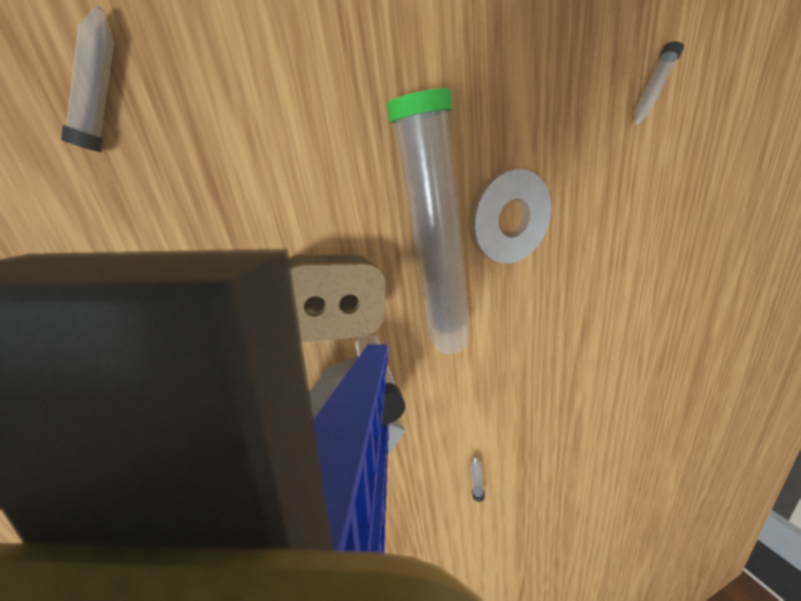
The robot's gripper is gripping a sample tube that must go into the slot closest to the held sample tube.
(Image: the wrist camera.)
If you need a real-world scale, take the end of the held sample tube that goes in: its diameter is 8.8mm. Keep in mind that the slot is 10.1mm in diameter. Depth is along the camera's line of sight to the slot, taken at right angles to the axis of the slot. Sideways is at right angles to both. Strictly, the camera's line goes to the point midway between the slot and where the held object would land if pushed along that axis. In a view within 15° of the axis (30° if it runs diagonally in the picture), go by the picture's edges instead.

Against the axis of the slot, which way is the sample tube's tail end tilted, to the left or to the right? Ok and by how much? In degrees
left, 6.7°
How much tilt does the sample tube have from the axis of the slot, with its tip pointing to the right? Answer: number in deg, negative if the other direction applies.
6.7
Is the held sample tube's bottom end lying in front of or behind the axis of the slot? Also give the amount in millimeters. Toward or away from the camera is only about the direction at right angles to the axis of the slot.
behind, 3 mm
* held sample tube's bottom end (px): (364, 333)
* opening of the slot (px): (349, 304)
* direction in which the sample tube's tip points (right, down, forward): [-0.24, -0.38, 0.89]
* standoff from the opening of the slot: 27 mm
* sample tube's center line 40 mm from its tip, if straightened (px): (398, 389)
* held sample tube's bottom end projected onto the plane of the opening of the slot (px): (350, 310)
